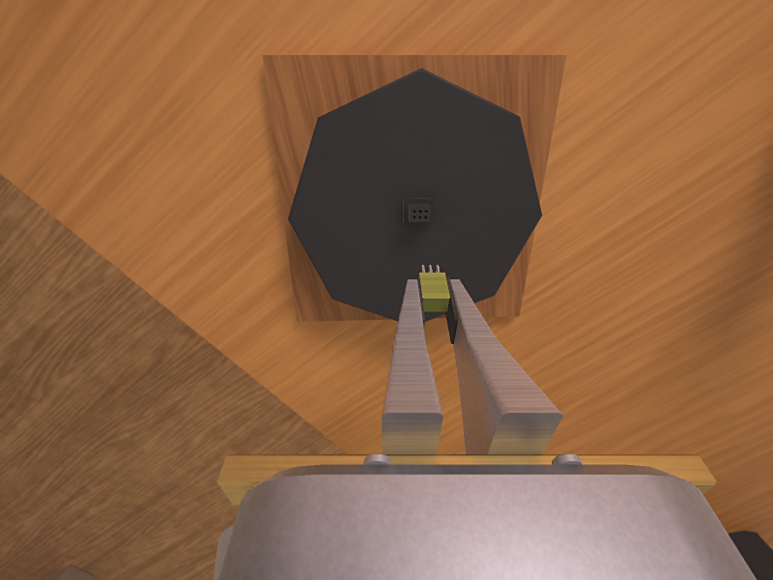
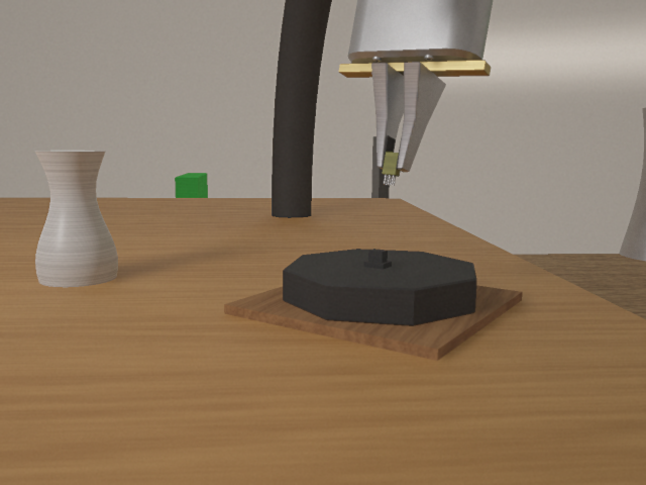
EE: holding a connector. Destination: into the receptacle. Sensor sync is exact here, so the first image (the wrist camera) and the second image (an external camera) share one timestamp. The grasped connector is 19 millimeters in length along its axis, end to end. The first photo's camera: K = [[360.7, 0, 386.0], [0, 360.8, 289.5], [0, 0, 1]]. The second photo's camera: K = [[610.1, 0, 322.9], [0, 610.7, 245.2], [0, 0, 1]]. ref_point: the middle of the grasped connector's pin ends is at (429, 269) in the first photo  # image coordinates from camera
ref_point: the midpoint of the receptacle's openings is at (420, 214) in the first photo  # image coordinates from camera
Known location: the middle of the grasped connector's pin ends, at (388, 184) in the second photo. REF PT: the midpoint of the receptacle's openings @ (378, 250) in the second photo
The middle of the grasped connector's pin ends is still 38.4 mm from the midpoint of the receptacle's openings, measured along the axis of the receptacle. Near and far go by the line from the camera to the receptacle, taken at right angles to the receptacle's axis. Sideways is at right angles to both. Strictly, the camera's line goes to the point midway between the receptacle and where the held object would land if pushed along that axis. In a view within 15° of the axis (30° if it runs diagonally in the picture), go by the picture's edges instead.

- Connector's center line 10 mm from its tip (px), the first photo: (432, 286)
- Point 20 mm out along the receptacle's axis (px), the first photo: (426, 227)
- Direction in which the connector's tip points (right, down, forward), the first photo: [0.00, -0.64, 0.77]
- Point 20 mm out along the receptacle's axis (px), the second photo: (378, 216)
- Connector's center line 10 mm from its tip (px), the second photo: (391, 168)
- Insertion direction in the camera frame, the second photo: [-0.01, 0.99, 0.17]
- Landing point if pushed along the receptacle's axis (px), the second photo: (387, 248)
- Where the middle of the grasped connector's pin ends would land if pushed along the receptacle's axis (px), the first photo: (417, 236)
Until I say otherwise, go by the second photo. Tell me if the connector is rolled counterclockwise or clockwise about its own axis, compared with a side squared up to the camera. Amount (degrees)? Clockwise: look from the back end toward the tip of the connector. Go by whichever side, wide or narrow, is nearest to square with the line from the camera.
Hard to tell from this view: probably between 35 degrees clockwise and 11 degrees counterclockwise. I'd look again from closer, or from another side.
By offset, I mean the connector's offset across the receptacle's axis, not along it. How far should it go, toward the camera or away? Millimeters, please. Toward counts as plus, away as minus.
+8.1 mm
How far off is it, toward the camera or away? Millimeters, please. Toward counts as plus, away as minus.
-8.1 mm
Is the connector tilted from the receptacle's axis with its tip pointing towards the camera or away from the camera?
Towards
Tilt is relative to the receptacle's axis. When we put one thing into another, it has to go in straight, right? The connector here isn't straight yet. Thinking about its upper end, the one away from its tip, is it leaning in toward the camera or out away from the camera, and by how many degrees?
Out away from the camera, 11 degrees.
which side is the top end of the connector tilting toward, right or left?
right
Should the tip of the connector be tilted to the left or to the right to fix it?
The tip should be tilted to the right.
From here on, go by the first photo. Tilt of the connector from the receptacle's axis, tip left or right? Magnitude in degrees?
8 degrees right
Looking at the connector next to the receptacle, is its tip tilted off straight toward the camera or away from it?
Its tip is tilted off toward the camera.
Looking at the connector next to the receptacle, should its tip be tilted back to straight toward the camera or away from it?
Its tip should be tilted back away from the camera.
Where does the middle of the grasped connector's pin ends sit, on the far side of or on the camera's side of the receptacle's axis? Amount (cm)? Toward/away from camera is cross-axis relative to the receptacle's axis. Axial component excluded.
0.84 cm to the far side
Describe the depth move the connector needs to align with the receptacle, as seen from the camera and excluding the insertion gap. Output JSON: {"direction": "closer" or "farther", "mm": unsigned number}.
{"direction": "closer", "mm": 8.4}
